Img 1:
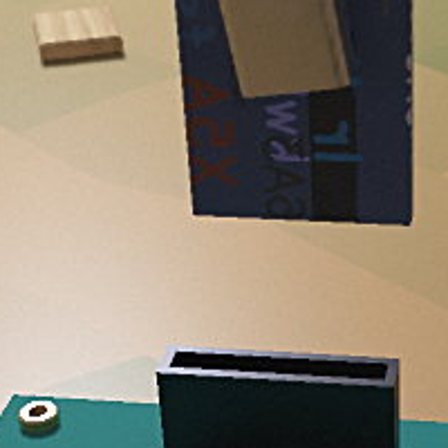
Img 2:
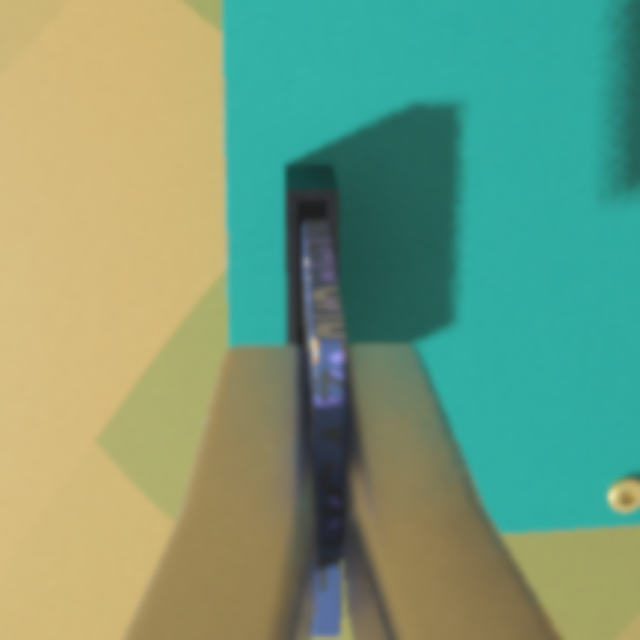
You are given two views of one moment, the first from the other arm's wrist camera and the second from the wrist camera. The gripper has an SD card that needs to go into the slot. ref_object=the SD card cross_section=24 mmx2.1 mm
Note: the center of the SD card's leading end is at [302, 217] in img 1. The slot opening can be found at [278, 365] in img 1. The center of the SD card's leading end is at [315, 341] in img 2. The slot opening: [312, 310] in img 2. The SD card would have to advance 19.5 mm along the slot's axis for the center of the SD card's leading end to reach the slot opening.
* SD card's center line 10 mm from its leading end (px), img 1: [299, 133]
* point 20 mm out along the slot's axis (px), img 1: [270, 212]
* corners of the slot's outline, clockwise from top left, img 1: [175, 351], [388, 363], [385, 380], [168, 367]
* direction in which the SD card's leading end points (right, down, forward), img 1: [0.01, 0.86, 0.51]
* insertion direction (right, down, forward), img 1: [0.01, 0.86, 0.51]
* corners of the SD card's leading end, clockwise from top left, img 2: [304, 219], [326, 219], [325, 453], [304, 454]
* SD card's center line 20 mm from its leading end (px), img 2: [322, 428]
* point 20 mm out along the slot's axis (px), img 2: [317, 377]
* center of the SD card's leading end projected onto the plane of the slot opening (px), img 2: [310, 280]
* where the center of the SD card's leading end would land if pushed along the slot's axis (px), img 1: [308, 366]
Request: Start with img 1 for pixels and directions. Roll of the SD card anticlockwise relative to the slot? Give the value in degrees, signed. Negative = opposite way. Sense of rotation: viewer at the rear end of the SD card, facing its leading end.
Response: 0.0
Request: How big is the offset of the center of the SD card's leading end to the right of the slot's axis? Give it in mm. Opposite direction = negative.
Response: 3.5
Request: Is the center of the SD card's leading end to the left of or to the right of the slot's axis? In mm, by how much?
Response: 3.5 mm right
